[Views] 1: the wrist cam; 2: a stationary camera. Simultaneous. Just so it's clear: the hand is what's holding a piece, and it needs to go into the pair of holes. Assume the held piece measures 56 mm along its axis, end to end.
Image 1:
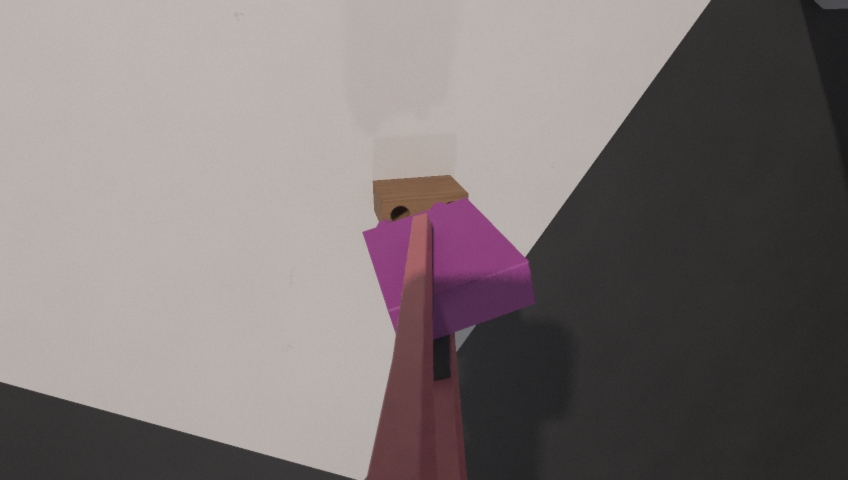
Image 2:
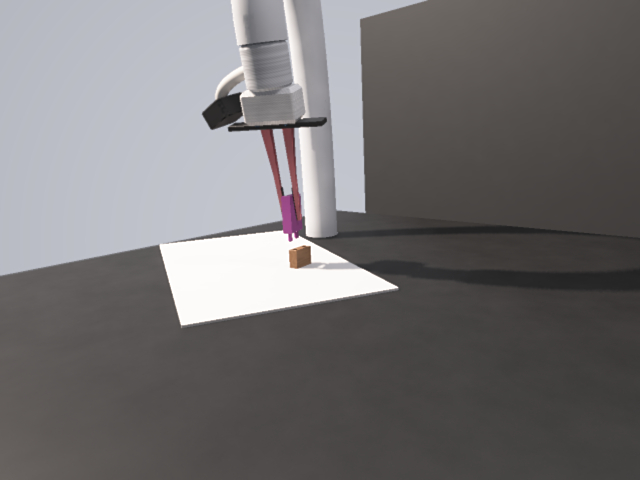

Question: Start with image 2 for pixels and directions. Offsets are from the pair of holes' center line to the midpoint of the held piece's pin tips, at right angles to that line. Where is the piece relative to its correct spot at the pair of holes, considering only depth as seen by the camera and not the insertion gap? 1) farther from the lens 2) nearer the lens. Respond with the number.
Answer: 2
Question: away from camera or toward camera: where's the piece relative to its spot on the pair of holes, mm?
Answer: toward camera, 4.0 mm
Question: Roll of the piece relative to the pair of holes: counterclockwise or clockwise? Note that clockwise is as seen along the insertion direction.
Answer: counterclockwise
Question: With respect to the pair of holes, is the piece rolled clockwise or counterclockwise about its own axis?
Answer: counterclockwise
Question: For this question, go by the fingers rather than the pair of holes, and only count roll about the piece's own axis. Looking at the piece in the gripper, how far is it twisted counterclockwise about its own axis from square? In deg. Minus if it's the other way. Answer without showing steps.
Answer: -3
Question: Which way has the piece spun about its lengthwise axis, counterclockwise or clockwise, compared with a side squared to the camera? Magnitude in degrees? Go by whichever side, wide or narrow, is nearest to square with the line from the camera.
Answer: clockwise, 25°
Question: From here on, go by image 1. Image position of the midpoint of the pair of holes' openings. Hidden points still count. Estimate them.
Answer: [426, 213]
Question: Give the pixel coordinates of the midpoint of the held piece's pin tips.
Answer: [411, 218]
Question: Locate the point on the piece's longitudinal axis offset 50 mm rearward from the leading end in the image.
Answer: [457, 294]
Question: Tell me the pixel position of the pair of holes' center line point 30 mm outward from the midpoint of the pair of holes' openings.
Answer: [450, 248]
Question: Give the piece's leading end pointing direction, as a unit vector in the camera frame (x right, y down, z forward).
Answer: [-0.23, -0.39, 0.89]
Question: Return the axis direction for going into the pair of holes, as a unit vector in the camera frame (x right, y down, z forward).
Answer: [-0.23, -0.39, 0.89]
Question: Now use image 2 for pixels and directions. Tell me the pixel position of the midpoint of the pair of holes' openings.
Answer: [299, 247]
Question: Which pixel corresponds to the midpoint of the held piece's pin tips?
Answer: [293, 239]
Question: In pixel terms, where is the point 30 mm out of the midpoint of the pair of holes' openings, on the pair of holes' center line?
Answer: [298, 224]
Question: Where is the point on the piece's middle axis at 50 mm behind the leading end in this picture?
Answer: [291, 199]
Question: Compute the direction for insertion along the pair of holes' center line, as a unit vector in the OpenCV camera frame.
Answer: [0.05, 0.98, 0.20]
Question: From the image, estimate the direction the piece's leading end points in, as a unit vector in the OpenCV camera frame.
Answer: [0.05, 0.98, 0.20]
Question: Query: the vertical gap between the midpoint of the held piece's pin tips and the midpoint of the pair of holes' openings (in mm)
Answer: 11.3 mm
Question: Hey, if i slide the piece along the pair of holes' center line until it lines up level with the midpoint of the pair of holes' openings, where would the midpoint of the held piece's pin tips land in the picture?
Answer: [294, 248]
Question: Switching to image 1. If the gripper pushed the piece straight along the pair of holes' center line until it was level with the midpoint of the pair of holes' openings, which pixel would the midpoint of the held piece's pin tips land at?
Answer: [404, 206]
